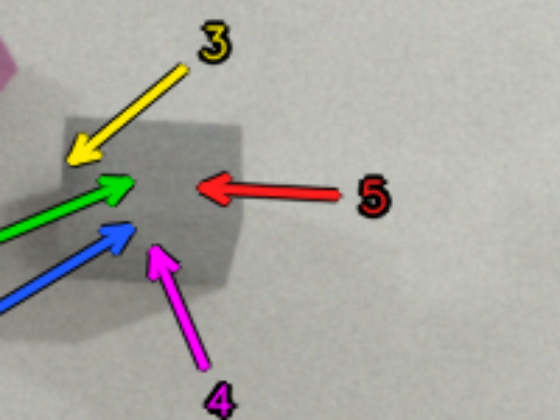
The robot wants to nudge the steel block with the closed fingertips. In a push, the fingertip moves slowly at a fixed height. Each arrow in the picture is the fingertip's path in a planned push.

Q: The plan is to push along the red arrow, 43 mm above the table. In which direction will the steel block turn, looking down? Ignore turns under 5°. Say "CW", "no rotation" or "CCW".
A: no rotation
